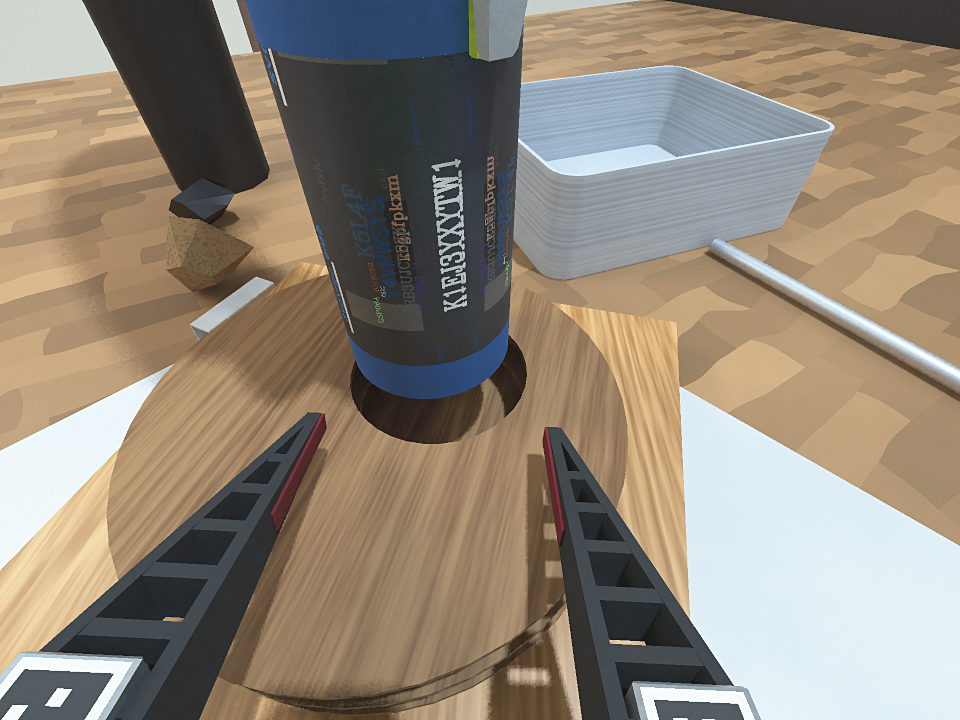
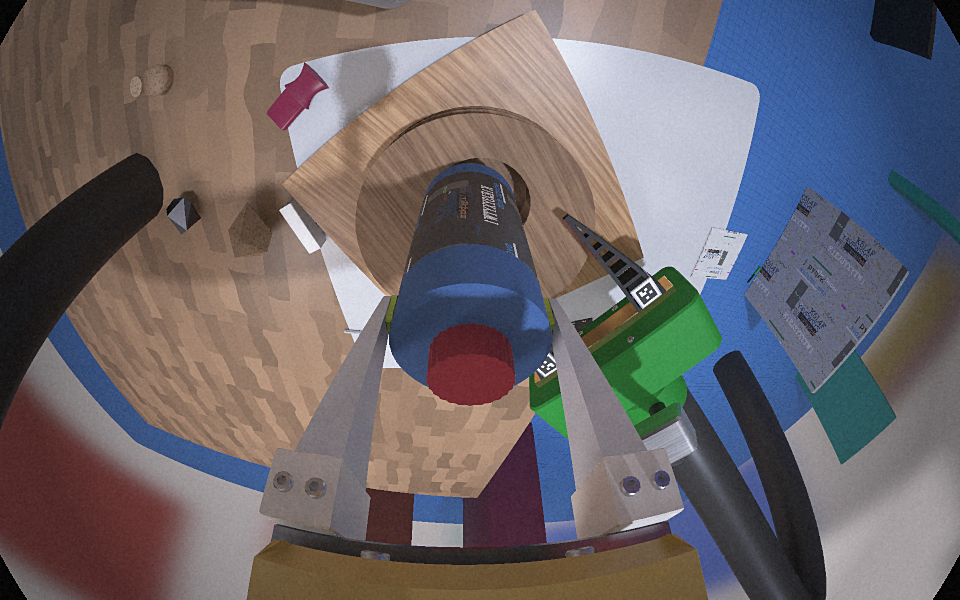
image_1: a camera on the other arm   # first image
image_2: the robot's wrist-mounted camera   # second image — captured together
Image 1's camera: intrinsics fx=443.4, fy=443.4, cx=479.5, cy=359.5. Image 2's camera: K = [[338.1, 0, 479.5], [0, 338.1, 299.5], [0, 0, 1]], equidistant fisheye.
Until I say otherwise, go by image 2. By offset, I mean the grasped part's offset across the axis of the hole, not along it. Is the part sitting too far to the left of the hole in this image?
Yes
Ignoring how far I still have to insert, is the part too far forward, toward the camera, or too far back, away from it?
It's too far forward.
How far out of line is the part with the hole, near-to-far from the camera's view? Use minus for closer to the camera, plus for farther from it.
-3.5 mm
